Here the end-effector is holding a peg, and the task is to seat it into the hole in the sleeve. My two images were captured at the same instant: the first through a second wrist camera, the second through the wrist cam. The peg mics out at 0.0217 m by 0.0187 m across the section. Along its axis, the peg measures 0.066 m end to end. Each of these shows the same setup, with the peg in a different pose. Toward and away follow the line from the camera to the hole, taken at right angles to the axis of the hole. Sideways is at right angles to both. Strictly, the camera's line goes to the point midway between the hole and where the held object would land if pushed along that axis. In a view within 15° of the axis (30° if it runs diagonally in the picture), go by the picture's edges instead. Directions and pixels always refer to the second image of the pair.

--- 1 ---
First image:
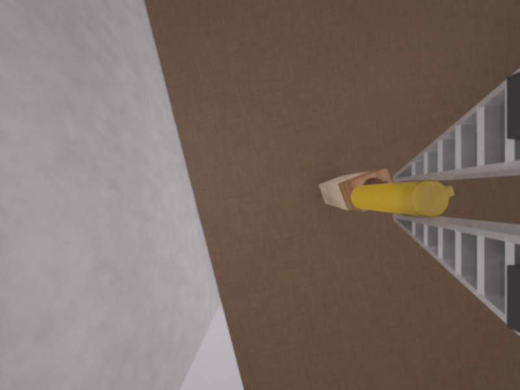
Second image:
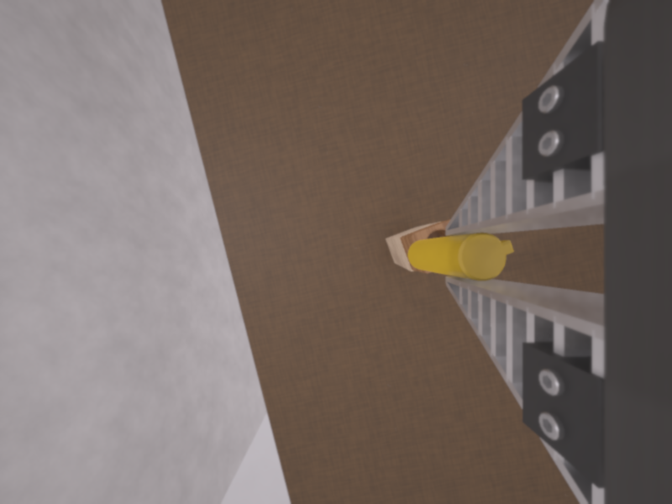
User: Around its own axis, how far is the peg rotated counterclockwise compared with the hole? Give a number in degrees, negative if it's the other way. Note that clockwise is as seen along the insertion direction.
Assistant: -1
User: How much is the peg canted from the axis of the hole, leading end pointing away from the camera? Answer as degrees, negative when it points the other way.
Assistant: 0
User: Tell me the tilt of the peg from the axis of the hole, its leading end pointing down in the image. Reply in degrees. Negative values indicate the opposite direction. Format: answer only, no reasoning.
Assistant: 0
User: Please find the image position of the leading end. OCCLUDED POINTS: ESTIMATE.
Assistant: [422, 254]

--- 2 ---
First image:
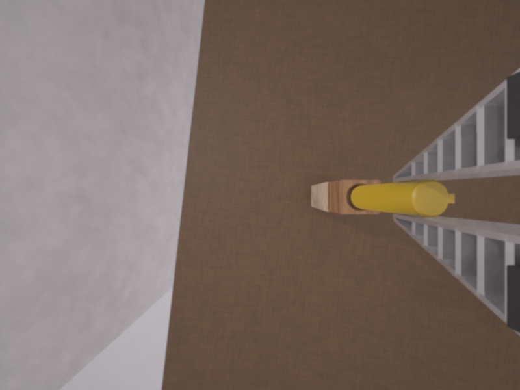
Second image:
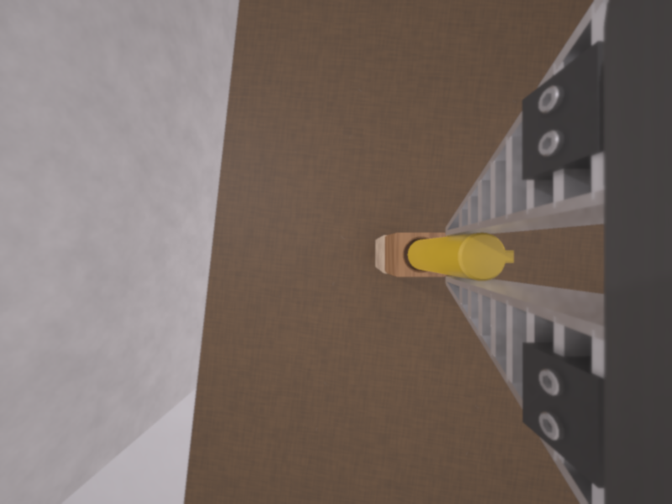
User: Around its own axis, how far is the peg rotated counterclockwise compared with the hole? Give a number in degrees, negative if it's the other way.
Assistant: 0
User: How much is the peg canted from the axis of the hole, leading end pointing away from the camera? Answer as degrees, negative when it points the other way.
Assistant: 0
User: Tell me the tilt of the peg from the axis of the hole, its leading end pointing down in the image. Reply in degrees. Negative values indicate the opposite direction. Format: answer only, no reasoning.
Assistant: 0
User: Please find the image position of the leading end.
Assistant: [422, 254]

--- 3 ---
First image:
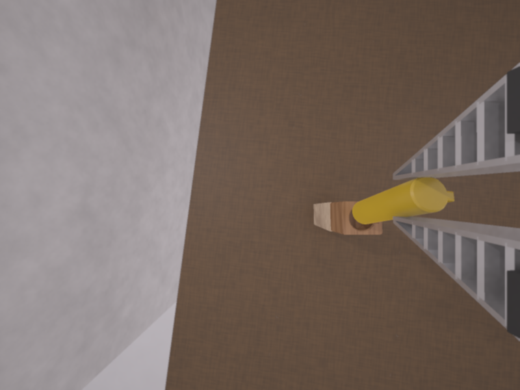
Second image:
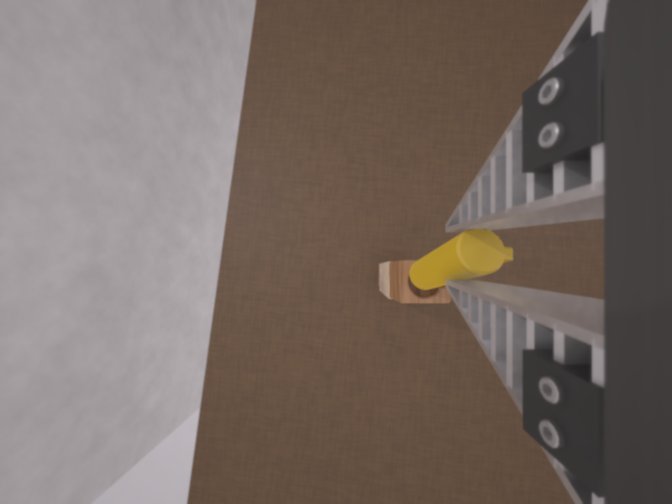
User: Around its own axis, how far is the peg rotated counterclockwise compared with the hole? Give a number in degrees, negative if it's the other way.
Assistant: -7
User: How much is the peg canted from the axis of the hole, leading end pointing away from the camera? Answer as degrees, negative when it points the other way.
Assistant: 1
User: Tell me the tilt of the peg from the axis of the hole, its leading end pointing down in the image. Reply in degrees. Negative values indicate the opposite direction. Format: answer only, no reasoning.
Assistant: 9
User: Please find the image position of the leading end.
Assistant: [423, 274]

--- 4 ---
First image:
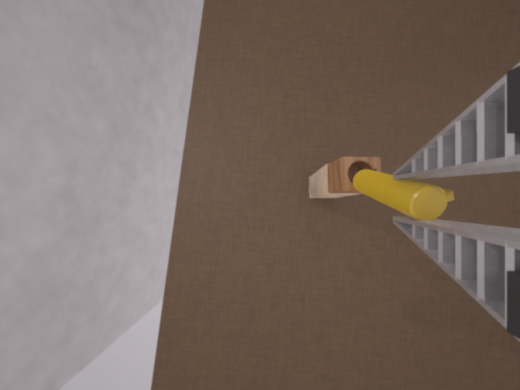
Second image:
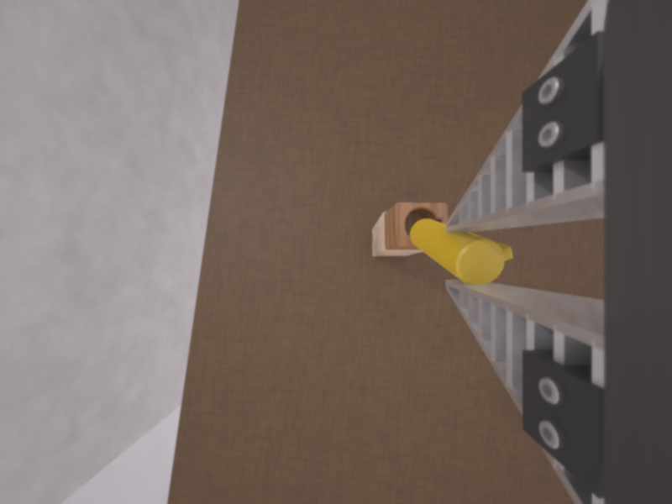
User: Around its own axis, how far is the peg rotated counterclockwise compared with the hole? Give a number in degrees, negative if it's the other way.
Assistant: 21
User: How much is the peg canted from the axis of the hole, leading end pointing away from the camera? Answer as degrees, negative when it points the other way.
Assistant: 10
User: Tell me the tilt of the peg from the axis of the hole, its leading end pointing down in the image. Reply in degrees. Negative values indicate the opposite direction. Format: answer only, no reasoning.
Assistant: -15
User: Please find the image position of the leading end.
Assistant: [424, 233]

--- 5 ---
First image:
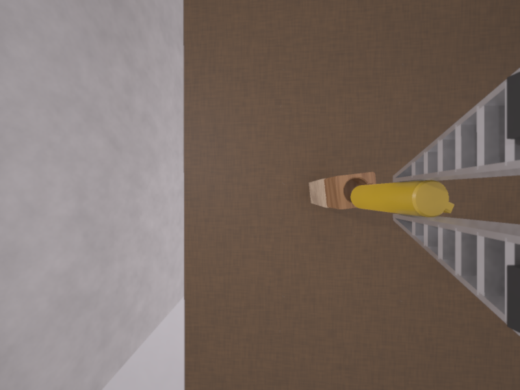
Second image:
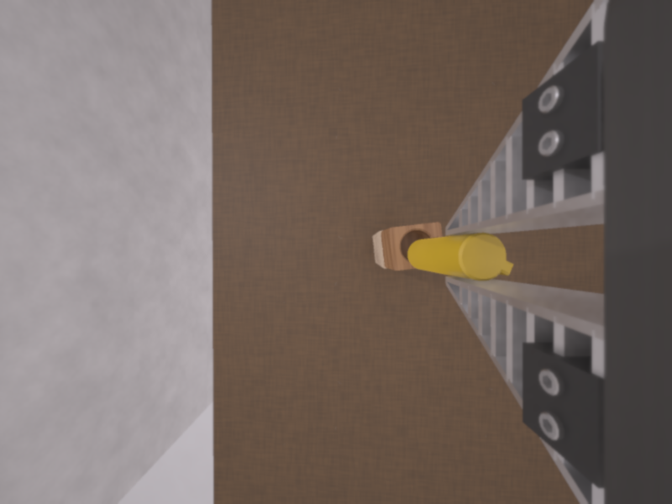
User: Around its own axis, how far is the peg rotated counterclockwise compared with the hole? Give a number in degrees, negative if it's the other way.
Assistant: -31
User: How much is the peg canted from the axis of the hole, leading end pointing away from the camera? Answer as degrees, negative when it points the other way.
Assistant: 0
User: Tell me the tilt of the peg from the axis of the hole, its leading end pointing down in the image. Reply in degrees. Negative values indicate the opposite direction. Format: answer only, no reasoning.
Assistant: 0
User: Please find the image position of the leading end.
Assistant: [421, 254]

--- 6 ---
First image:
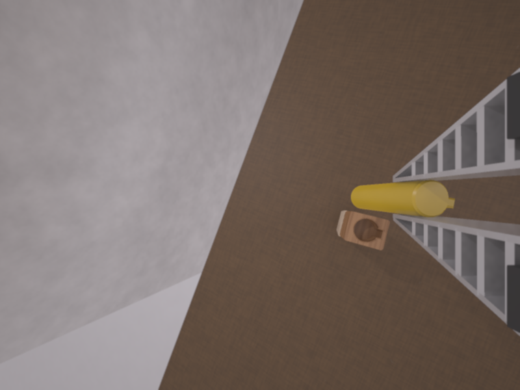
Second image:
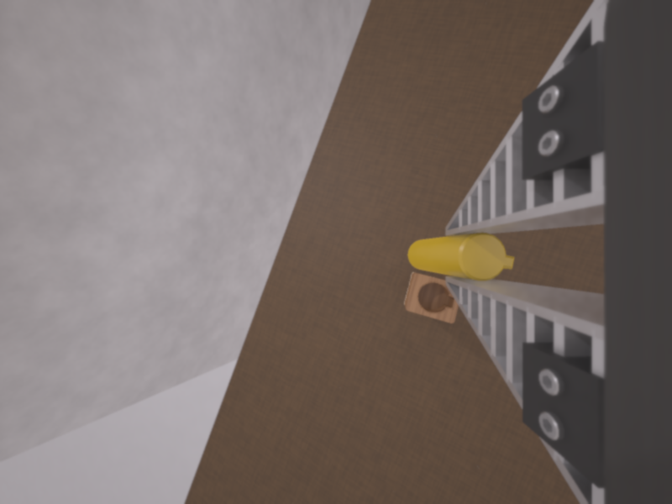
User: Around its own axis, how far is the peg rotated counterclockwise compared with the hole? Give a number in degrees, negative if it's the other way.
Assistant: 3
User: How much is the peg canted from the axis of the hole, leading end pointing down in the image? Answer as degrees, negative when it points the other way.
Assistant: -4
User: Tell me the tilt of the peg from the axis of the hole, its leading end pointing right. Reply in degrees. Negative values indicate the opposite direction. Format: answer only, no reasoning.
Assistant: -15
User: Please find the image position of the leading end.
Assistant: [422, 254]
